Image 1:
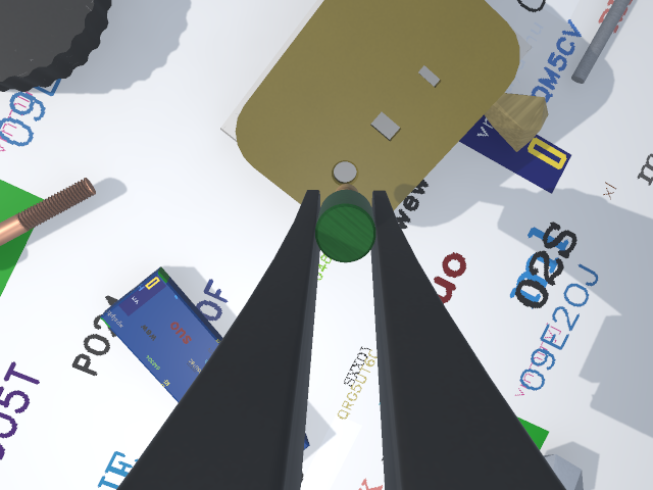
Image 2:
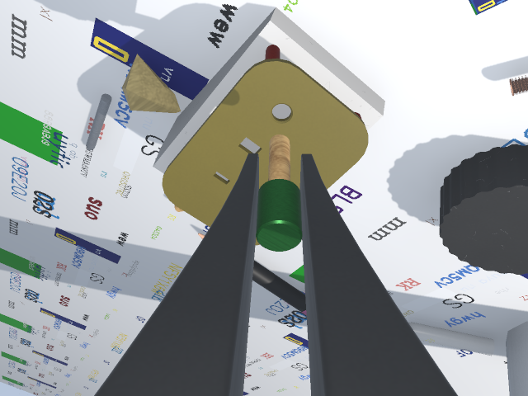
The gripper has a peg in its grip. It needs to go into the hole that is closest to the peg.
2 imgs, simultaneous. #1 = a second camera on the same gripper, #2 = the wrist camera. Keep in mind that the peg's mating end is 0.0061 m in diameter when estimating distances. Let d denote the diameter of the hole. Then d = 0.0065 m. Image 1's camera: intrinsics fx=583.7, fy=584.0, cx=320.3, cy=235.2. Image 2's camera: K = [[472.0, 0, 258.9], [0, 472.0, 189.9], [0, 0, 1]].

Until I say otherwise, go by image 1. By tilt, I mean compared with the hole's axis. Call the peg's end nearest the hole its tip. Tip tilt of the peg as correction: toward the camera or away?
As correction, the tip should be tilted 8° toward the camera.
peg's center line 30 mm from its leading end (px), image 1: (345, 223)
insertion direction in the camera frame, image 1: [0.05, -0.38, 0.92]
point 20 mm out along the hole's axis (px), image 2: (281, 142)
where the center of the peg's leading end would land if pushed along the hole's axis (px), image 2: (279, 113)
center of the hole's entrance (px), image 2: (281, 113)
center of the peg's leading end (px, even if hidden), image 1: (346, 195)
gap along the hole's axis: 19 mm
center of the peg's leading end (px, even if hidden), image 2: (279, 141)
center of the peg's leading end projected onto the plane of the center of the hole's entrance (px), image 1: (347, 173)

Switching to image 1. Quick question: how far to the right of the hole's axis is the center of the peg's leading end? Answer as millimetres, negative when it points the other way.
+1
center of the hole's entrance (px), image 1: (345, 173)
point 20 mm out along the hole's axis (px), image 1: (344, 196)
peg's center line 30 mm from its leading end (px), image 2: (279, 212)

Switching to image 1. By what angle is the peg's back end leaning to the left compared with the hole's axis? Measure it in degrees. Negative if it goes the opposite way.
0

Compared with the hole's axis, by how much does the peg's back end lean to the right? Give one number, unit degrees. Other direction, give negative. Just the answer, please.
0
